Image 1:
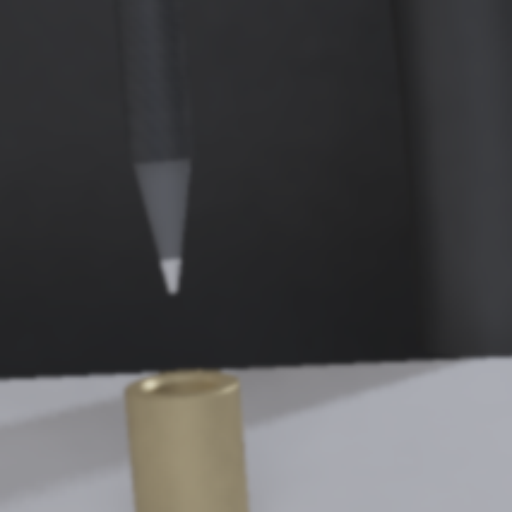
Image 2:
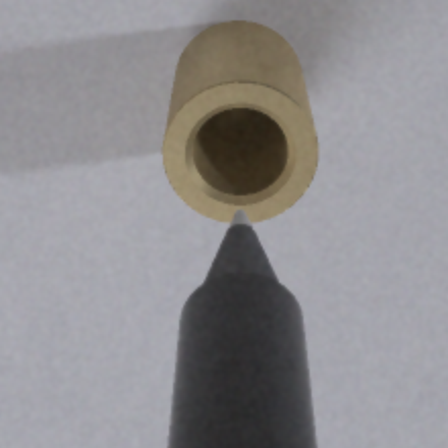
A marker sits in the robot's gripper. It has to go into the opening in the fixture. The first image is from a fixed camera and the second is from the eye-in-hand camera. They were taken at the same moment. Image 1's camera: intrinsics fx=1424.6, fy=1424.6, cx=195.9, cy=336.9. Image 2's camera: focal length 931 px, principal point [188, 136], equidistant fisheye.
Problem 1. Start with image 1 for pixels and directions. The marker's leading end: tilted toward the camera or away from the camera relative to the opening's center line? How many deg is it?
0.0°

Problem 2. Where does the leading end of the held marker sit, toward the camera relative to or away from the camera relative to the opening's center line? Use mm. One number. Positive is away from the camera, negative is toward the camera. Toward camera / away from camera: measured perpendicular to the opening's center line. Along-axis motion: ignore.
0
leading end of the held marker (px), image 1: [173, 291]
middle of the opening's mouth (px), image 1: [181, 384]
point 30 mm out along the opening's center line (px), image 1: [173, 278]
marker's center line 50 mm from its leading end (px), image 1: [157, 108]
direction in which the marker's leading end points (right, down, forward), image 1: [0.08, 0.98, 0.20]
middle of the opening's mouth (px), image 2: [240, 155]
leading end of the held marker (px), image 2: [240, 213]
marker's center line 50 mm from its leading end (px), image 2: [242, 381]
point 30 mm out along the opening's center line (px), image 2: [242, 222]
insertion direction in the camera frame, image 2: [0.04, -0.38, 0.92]
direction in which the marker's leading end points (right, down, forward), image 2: [0.04, -0.38, 0.92]
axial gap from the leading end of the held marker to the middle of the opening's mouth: 26 mm
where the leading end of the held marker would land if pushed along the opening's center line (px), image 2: [239, 155]
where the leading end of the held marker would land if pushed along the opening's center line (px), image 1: [180, 384]
